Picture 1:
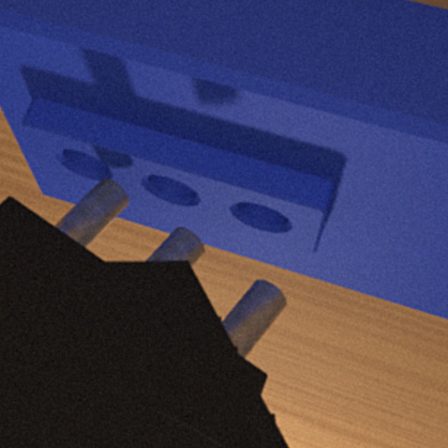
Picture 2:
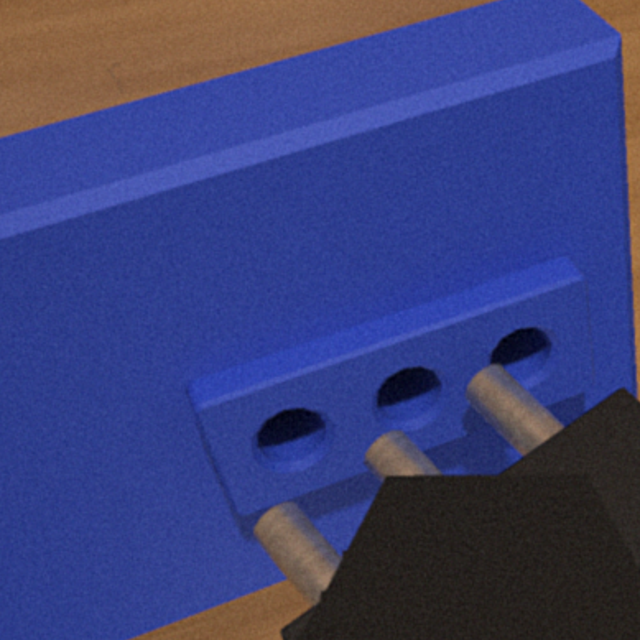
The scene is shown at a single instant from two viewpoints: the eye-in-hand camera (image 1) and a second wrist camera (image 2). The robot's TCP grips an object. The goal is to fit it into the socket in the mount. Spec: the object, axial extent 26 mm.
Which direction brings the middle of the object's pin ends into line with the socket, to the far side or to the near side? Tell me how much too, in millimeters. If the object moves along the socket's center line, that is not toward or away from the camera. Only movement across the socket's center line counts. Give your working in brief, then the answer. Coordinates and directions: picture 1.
Picture 1: leading end at (189, 241), socket at (170, 191)
Picture 2: leading end at (384, 449), socket at (411, 398)
Let g be the gap along the axis, d the offset away from picture 1's camera, and s the offset to the right in picture 1
s ≈ 4.5 mm
In picture 1 it looks 5.0 mm out along the axis: 0.93 g + 0.37 d - 0.01 s = 5.0
In picture 2 it looks 3.0 mm out along the axis: 0.68 g - 0.69 d - 0.27 s = 3.0
Solving: g = 5.6 mm, d = -0.5 mm
Final answer: 0.5 mm to the far side
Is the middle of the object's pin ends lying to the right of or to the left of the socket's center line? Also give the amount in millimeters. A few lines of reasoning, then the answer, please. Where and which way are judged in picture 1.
Leading end at (189, 241), socket at (170, 191)
Gap along the axis ≈ 5.6 mm
Pushed straight in, it lands at (204, 201)
Its miss has a component of 35.4 px right
Scale that way ≈ 7.84 px/mm
Offset = 35.4 / 7.84 = 4.5 mm
Final answer: 4.5 mm right
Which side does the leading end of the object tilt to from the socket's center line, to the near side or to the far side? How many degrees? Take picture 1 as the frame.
11° to the far side
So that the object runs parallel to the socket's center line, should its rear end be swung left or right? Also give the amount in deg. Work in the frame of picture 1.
19° right
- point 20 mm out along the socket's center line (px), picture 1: (114, 335)
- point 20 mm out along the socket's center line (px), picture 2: (485, 538)
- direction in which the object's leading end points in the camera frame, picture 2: [-0.65, -0.63, 0.43]
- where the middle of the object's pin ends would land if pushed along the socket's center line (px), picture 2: (367, 412)
